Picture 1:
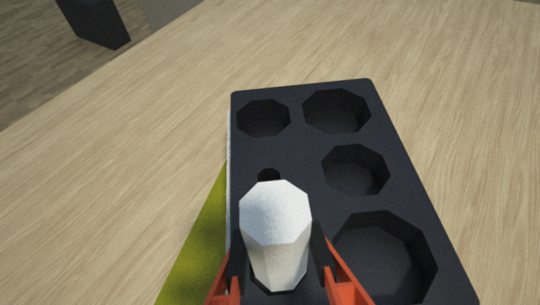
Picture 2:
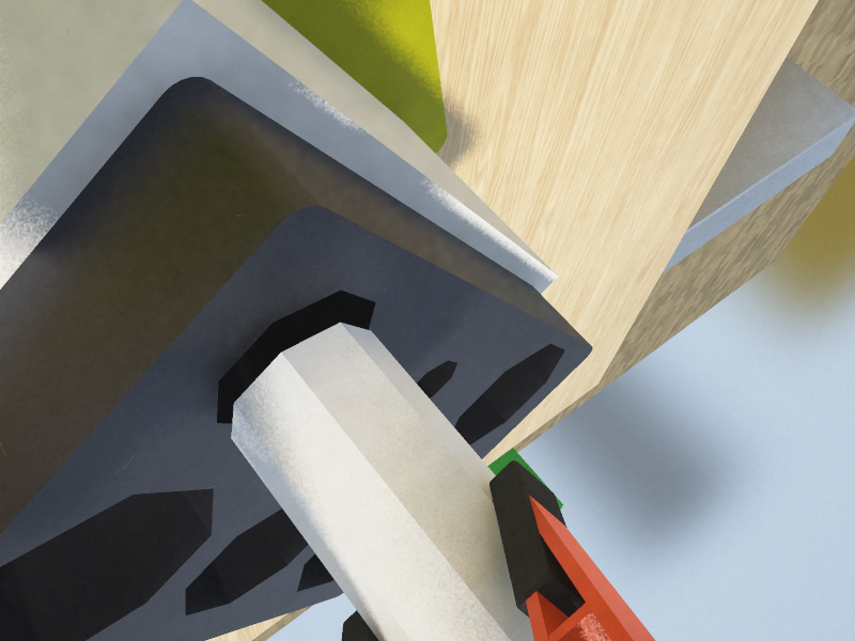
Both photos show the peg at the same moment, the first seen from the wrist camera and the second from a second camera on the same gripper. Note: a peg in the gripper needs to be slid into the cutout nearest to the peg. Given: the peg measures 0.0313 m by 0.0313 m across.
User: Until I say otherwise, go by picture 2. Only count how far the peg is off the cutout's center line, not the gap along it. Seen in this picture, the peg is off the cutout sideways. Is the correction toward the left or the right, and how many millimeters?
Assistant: Toward the right, 2.0 mm

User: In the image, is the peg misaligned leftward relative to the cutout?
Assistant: Yes

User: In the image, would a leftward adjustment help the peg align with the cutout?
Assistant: No
